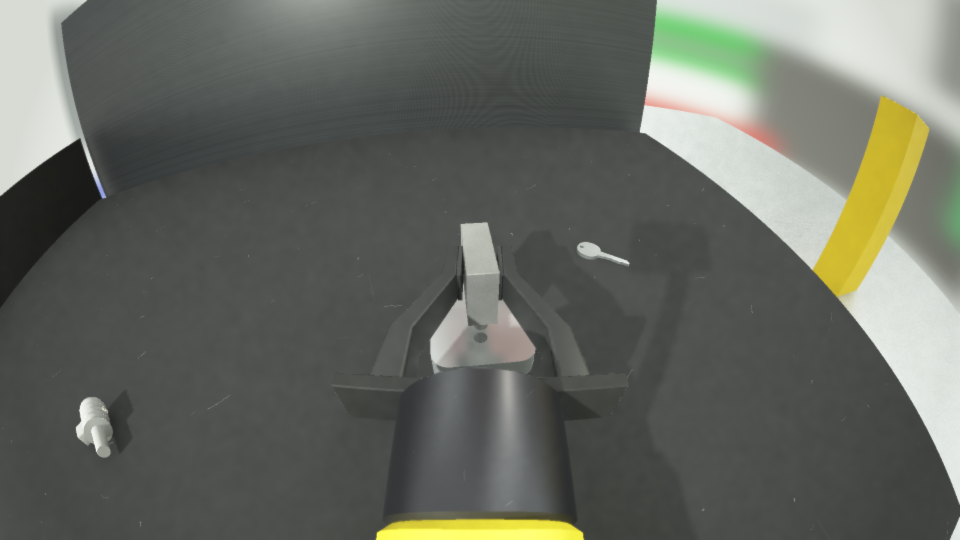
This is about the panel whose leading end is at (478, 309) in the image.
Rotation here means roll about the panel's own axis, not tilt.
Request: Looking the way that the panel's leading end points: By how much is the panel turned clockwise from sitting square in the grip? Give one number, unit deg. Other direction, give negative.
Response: -6

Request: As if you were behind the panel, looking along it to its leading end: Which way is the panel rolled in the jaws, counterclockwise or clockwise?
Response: Counterclockwise

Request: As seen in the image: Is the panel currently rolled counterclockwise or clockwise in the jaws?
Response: Counterclockwise
